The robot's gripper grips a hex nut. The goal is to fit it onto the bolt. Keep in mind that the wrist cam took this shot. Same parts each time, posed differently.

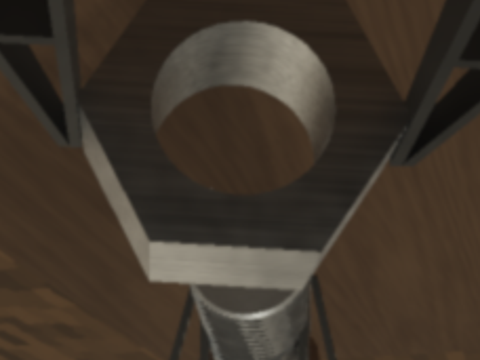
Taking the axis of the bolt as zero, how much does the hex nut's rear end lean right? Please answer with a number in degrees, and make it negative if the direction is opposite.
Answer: +7
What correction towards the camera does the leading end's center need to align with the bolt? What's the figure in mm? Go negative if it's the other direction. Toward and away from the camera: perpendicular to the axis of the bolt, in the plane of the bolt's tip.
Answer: -0.1
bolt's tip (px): (247, 258)
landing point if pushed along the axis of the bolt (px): (247, 259)
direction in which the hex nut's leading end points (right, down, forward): [0.03, 0.18, 0.98]

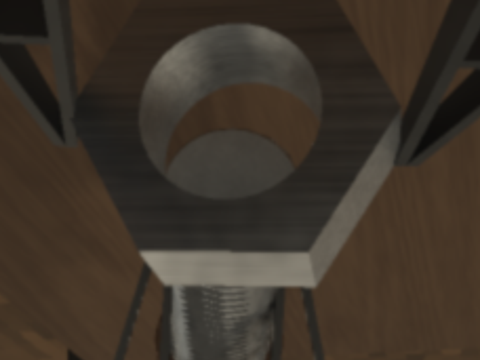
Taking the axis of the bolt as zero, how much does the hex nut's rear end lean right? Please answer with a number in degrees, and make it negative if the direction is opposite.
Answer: -8
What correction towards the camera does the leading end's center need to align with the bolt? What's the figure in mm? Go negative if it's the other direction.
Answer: -0.5
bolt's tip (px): (230, 192)
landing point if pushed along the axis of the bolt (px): (241, 195)
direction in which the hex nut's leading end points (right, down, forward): [0.21, 0.16, 0.96]

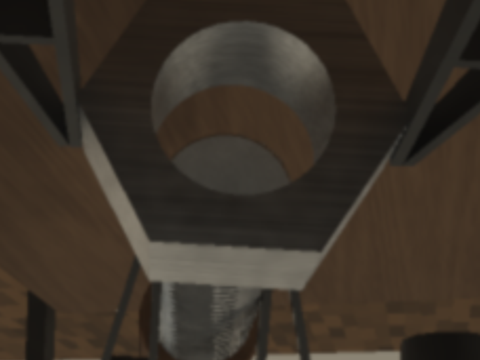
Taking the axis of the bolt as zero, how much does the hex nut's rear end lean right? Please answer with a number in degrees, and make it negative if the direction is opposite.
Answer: 0
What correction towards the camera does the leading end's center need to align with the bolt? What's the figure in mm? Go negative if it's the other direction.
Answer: 0.0
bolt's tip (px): (225, 198)
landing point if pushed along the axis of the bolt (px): (225, 198)
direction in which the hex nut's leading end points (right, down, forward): [0.03, 0.18, 0.98]

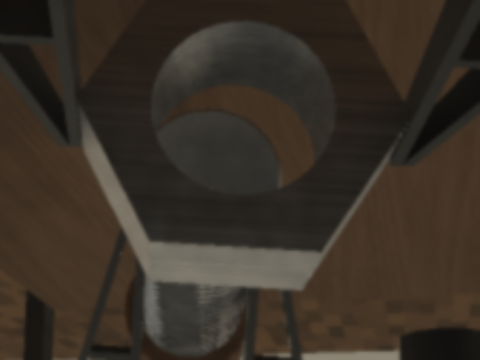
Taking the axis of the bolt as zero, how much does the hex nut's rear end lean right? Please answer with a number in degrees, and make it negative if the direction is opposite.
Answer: 0
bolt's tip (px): (208, 176)
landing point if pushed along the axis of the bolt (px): (229, 177)
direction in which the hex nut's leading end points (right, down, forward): [0.03, 0.18, 0.98]
